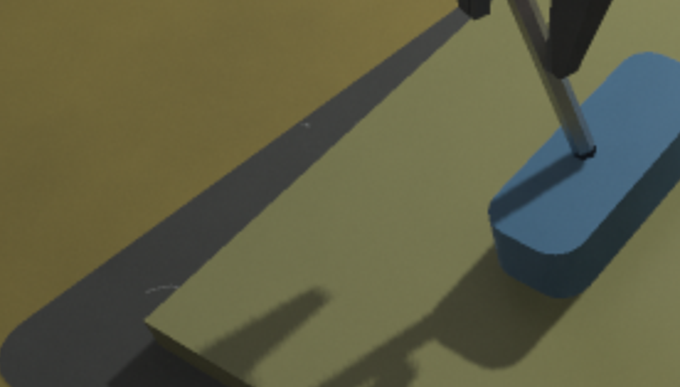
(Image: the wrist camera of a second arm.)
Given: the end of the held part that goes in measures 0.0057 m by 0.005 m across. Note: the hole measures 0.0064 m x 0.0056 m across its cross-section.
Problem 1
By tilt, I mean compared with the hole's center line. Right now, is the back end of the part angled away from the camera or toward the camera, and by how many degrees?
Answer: Away from the camera, 11 degrees
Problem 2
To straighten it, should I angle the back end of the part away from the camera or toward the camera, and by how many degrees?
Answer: Toward the camera, 11 degrees
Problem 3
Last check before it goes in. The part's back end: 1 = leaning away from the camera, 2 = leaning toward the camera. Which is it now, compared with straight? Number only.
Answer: 1
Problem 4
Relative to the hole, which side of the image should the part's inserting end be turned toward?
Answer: Left
